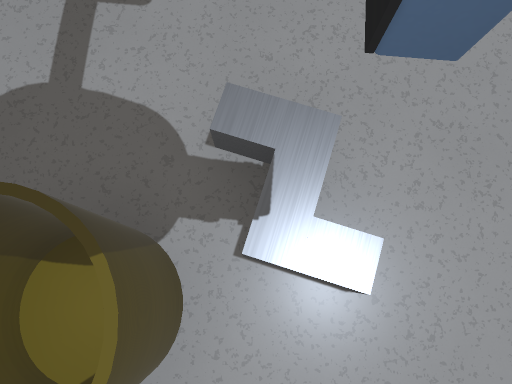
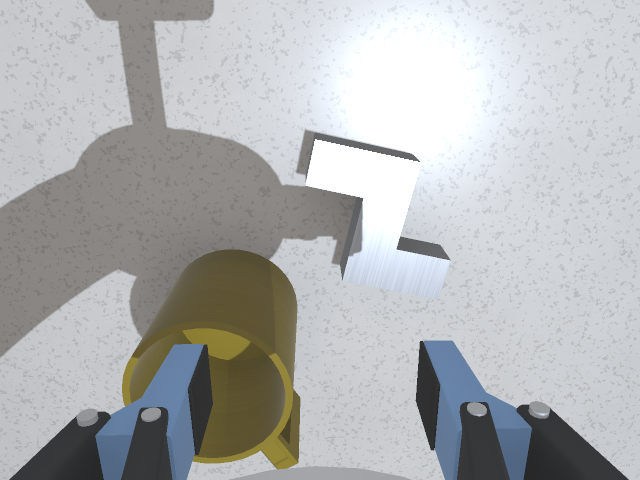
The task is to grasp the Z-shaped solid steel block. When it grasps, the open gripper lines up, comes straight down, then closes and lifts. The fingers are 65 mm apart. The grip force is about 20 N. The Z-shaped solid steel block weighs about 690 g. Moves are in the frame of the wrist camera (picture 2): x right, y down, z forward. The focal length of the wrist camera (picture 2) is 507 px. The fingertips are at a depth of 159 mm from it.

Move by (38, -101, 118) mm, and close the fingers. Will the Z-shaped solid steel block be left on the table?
Yes.
